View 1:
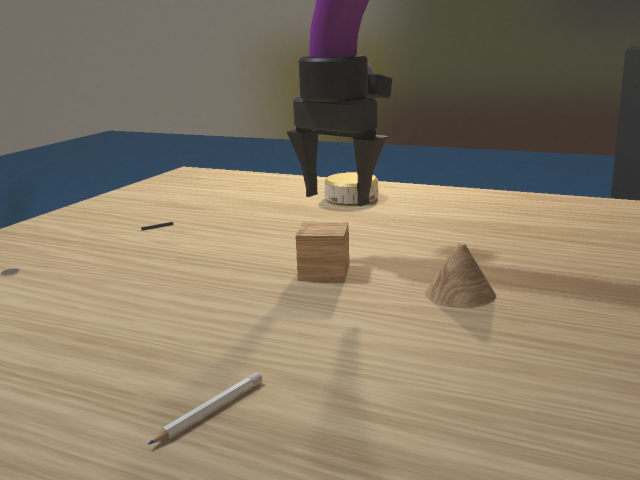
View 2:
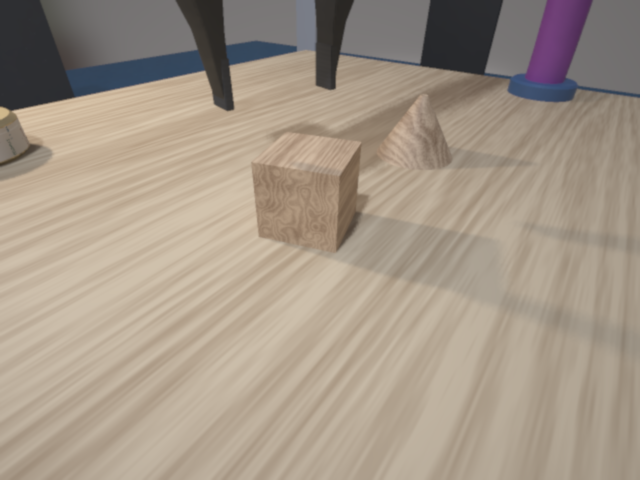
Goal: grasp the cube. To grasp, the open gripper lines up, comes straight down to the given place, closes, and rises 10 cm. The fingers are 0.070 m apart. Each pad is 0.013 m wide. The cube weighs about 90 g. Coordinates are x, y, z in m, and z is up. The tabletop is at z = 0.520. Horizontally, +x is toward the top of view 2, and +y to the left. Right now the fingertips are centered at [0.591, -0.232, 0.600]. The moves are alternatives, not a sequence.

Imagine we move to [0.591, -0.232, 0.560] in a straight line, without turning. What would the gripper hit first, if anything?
Nothing

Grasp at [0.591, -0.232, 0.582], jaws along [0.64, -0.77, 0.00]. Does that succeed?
No.

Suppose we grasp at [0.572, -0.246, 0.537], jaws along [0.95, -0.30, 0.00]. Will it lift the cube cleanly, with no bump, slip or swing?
Yes.

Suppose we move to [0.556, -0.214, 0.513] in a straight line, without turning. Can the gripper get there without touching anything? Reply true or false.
false

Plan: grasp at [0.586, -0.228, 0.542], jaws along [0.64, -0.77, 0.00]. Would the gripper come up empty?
Yes.

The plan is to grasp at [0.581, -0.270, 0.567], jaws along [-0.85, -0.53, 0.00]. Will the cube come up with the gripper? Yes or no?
No
